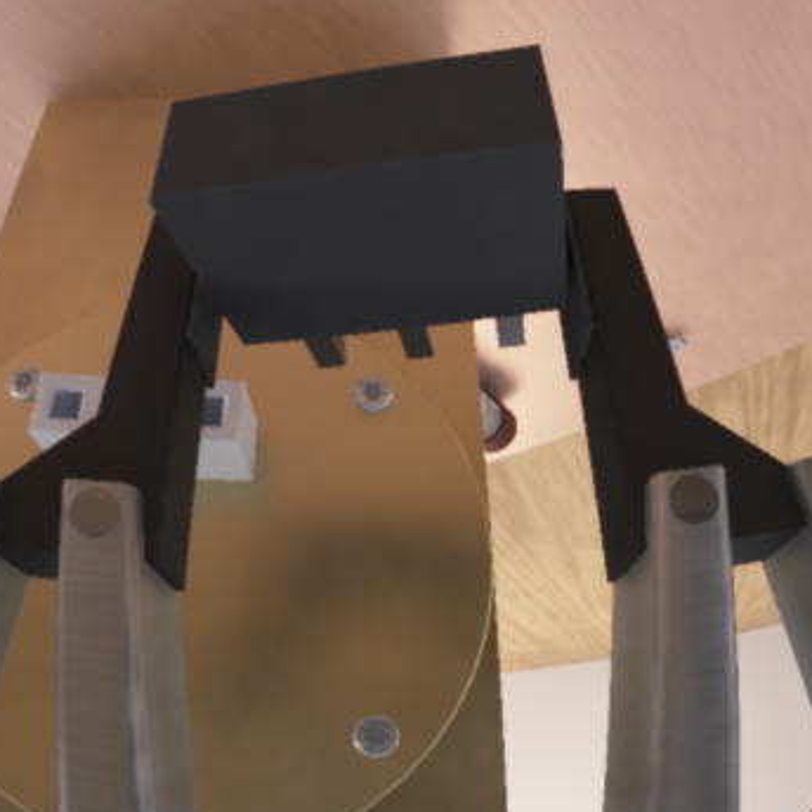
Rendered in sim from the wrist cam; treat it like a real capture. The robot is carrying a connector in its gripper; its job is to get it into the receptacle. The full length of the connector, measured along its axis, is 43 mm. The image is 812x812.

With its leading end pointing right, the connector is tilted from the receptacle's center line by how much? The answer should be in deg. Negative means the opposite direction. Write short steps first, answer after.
Leading end at (420, 346)
30 mm back along its center line: (375, 206)
If it were straight, that would be at (432, 198)
The difference has a component of 54.6 px left
At about 9.53 px/mm, that's 54.6 / 9.53 = 5.7 mm
Its tail end leans asin(5.7 / 30) = 11° that way, so its leading end points right
Final answer: 11
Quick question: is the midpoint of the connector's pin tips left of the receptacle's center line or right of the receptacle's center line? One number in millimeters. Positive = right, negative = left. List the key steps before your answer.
Leading end at (420, 346), receptacle at (133, 406)
Gap along the axis ≈ 21.6 mm
Pushed straight in, it lands at (415, 415)
Its miss has a component of 271.6 px right
Scale that way ≈ 6.39 px/mm
Offset = 271.6 / 6.39 = 42.5 mm
Final answer: 42.5
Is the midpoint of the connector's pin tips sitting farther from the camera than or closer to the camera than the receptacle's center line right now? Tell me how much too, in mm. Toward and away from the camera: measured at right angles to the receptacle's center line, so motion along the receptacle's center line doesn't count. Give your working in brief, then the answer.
Leading end at (420, 346), receptacle at (133, 406)
Gap along the axis ≈ 21.6 mm
Pushed straight in, it lands at (415, 415)
Its miss has a component of 79.0 px closer to the camera
Scale that way ≈ 5.71 px/mm
Offset = 79.0 / 5.71 = 13.8 mm
Final answer: Closer, 13.8 mm
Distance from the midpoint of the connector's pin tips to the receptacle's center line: 44.7 mm
